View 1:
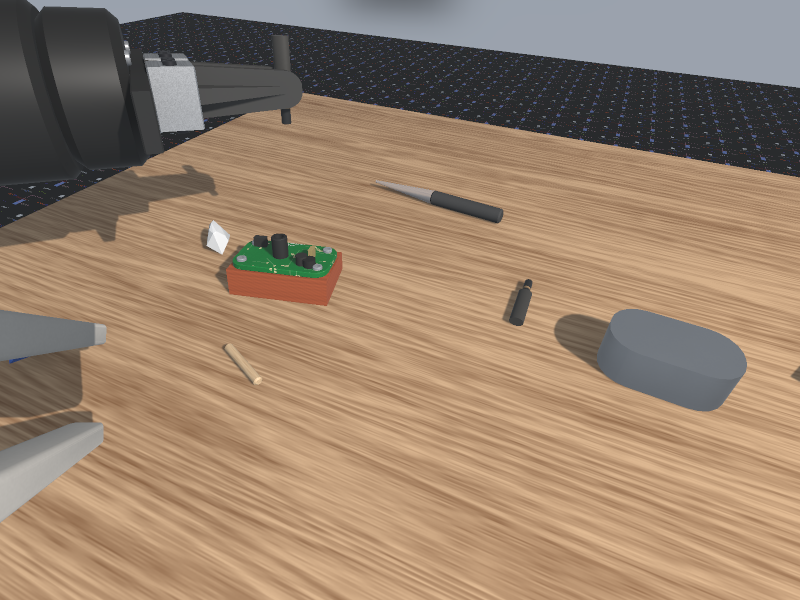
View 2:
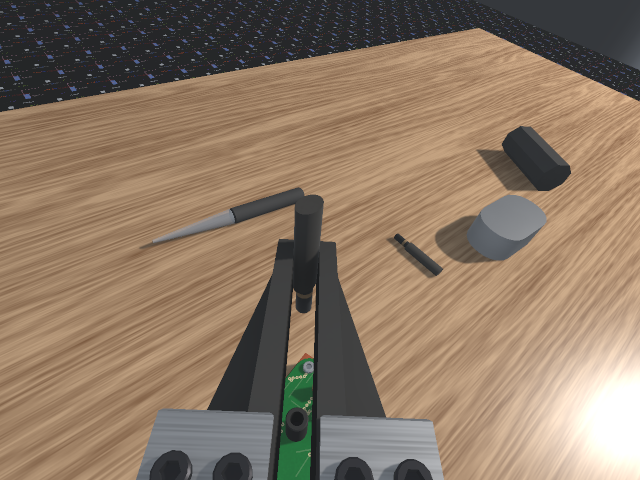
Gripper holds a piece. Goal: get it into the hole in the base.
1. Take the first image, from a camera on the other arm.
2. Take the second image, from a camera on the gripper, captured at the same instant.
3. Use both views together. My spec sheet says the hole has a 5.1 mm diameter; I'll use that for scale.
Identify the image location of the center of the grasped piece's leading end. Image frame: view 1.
[286, 123]
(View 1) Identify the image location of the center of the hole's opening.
[278, 236]
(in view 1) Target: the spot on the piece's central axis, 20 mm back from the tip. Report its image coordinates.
[283, 77]
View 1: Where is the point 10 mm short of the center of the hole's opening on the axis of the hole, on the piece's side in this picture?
[277, 218]
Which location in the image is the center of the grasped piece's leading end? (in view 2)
[303, 306]
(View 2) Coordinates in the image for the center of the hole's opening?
[296, 418]
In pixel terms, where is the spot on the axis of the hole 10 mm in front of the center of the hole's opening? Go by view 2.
[297, 407]
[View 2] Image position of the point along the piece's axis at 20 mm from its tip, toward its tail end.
[306, 258]
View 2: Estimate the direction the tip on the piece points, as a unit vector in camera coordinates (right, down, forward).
[-0.06, 0.73, 0.68]
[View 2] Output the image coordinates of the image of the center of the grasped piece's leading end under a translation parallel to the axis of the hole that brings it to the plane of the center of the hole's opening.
[298, 394]
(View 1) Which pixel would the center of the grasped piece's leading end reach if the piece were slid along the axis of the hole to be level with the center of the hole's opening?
[295, 233]
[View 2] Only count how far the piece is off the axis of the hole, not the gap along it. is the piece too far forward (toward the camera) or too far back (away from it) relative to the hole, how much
too far back, 8.8 mm
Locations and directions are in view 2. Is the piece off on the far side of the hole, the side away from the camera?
Yes
